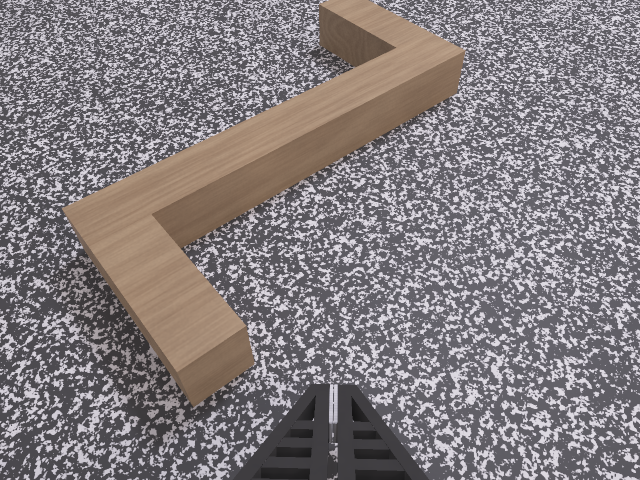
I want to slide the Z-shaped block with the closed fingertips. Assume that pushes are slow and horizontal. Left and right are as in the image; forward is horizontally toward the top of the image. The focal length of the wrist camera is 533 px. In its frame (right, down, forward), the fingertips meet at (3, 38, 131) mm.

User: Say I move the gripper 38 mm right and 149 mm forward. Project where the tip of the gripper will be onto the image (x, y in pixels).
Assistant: (418, 62)

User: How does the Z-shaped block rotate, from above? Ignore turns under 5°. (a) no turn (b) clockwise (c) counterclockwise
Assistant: c
